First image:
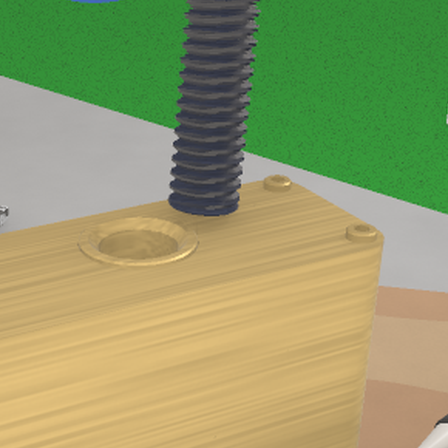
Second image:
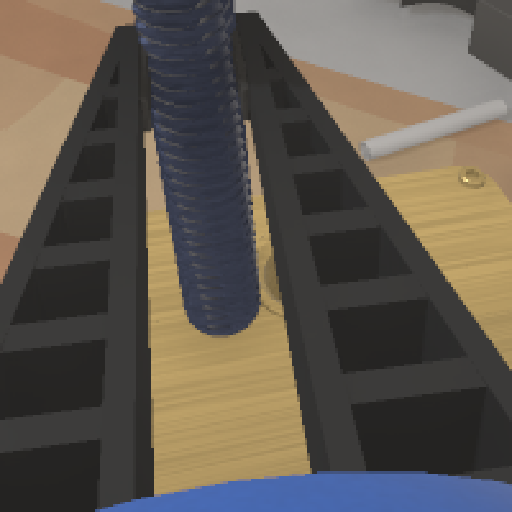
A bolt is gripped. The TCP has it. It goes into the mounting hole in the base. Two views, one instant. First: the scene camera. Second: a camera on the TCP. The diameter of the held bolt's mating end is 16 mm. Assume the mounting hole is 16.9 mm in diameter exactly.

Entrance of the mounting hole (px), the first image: (138, 237)
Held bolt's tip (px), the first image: (202, 206)
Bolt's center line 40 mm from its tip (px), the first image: (221, 17)
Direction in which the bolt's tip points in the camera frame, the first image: [-0.05, 0.92, 0.39]
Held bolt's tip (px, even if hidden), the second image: (222, 303)
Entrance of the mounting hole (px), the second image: (303, 268)
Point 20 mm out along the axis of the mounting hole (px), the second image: (308, 197)
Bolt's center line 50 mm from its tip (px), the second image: (198, 119)
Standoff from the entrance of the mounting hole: 1.1 mm
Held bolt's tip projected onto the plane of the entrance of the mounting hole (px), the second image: (222, 306)
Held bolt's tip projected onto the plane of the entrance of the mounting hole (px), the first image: (202, 210)

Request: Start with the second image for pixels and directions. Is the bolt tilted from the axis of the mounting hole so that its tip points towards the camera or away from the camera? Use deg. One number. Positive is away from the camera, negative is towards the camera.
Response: 6

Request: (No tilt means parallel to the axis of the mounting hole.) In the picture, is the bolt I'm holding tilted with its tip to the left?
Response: No

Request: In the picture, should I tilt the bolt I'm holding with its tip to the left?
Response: Yes

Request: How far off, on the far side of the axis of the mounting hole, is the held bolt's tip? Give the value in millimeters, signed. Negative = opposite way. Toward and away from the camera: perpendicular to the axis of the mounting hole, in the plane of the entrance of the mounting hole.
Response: -11.4

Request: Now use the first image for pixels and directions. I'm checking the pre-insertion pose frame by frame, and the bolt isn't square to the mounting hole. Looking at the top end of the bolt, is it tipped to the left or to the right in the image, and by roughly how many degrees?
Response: To the right, about 4°

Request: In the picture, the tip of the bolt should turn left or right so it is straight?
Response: right
